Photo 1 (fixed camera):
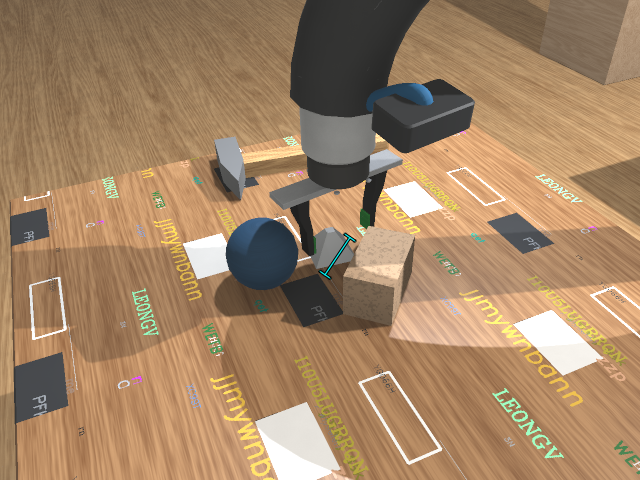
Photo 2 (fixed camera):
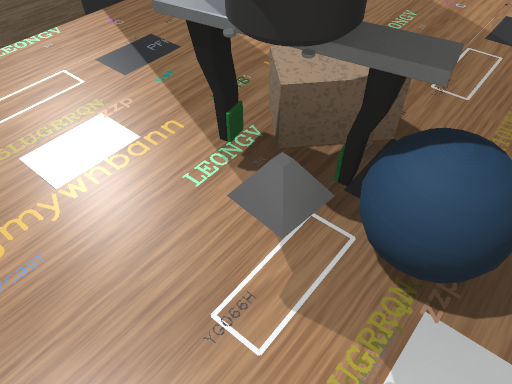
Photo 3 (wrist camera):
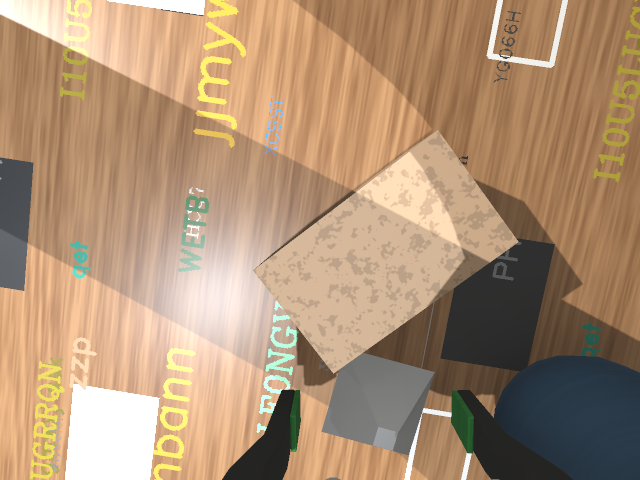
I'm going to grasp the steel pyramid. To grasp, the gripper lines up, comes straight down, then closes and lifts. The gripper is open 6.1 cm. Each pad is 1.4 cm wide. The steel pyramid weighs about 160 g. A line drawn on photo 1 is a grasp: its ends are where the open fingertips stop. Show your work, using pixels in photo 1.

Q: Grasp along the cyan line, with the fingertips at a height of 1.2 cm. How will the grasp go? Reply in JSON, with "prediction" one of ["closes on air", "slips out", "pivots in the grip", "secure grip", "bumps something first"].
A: Open fingertips: [324, 274] and [349, 237]
Way in: clear.
The fingers overlap it by 1.1 cm from their tips.
They meet a corner or a slope.
That's too steep for friction to hold.
Answer: {"prediction": "slips out"}
